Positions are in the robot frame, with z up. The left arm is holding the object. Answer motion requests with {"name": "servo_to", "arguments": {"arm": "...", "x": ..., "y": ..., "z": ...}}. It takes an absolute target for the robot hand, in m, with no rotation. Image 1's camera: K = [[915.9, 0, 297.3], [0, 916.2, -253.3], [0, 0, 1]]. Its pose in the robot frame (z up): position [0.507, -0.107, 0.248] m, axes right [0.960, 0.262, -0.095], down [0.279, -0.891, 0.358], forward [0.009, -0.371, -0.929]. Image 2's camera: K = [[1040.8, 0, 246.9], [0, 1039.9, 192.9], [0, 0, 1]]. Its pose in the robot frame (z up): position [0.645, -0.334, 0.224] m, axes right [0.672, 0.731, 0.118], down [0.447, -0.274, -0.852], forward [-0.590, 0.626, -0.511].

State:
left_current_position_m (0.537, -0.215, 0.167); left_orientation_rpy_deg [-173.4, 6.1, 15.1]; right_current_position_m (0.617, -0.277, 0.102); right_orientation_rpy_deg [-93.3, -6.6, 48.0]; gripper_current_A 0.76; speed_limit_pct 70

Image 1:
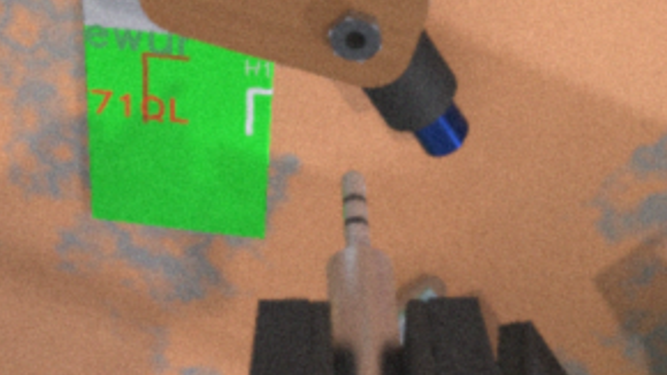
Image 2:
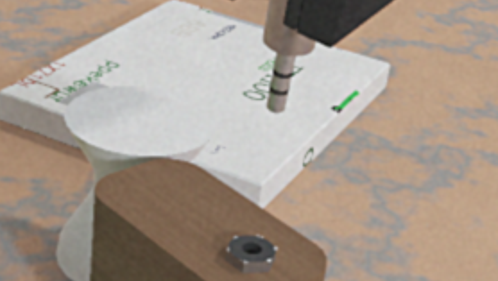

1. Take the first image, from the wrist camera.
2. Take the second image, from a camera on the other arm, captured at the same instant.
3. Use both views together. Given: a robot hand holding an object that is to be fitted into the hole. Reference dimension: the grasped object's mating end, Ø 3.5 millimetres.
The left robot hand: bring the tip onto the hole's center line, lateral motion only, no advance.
{"name": "servo_to", "arguments": {"arm": "left", "x": 0.536, "y": -0.215, "z": 0.167}}
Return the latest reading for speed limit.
70%
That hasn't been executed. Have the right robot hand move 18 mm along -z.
{"name": "servo_to", "arguments": {"arm": "right", "x": 0.617, "y": -0.277, "z": 0.084}}
